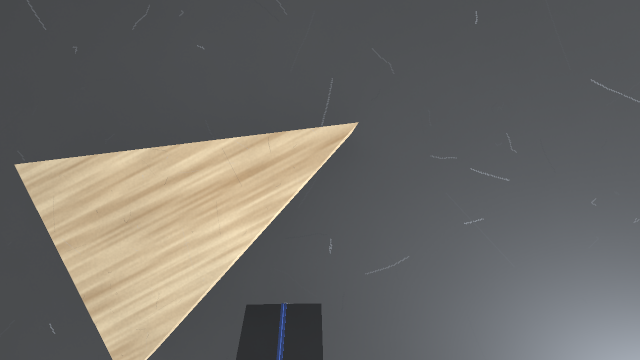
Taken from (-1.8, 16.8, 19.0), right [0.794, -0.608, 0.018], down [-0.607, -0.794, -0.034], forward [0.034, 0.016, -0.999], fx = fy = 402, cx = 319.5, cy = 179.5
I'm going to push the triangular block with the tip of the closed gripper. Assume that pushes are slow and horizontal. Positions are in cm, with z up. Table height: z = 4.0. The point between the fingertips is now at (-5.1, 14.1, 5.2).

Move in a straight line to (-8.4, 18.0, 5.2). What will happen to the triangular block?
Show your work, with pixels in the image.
The push goes from (284, 316) to (135, 284).
In the image, it goes mostly left.
The center of mass is at (179, 219).
The push's line passes below the center of mass.
Pushing left, below the center of mass, turns it clockwise.
Answer: It slides, and turns clockwise by about 35° (seen from above).

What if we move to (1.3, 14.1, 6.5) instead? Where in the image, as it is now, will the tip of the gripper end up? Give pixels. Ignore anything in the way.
(443, 202)
